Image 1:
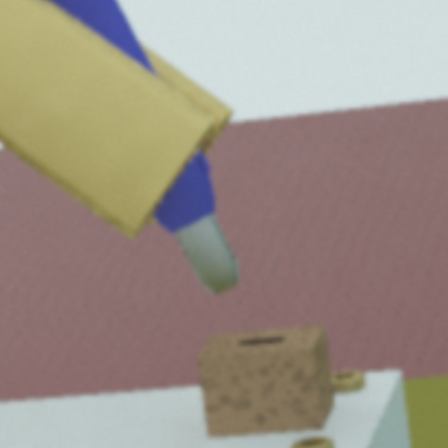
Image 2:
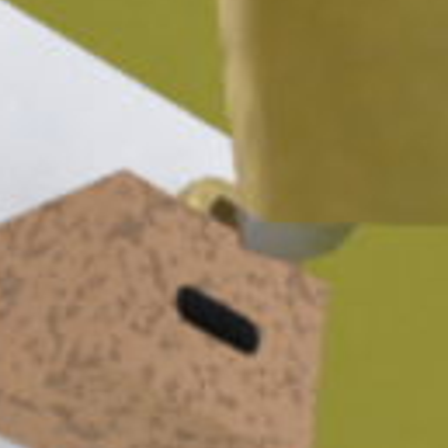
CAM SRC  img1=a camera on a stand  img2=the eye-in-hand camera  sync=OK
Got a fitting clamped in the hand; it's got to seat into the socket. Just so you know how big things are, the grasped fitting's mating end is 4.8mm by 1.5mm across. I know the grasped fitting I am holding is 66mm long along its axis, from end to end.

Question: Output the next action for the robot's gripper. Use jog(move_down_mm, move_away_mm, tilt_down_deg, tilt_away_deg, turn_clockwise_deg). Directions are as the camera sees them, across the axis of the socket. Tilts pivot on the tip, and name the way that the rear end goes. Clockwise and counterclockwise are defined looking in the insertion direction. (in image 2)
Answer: jog(2.0, 2.2, 17, 12, 0)
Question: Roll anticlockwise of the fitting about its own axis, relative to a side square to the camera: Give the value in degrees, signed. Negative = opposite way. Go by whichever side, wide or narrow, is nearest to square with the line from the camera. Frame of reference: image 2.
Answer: 31
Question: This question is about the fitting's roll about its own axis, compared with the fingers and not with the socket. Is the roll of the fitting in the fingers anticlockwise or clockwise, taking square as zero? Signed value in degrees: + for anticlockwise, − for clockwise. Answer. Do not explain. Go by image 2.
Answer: 0
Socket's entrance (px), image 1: [261, 341]
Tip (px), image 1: [227, 289]
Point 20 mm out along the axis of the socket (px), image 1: [237, 163]
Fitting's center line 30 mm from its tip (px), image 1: [103, 44]
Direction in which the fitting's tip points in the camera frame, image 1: [0.45, 0.89, 0.04]
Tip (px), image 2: [269, 249]
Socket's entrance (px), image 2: [218, 320]
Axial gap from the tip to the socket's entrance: 6.1 mm
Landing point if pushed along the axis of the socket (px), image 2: [168, 289]
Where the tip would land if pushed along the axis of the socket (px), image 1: [234, 343]
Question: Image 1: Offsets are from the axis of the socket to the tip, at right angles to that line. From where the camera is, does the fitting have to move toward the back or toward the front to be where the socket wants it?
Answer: front
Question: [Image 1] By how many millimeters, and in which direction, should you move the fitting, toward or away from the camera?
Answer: 0.8 mm toward the camera
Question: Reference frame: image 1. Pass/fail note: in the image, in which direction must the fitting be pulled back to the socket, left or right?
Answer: Right
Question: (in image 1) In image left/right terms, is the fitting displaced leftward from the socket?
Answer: Yes
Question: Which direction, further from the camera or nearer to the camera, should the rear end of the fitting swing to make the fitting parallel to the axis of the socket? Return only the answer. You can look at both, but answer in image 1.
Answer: Nearer
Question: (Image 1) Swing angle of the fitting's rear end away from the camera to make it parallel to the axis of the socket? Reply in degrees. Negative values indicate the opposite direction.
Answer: -10
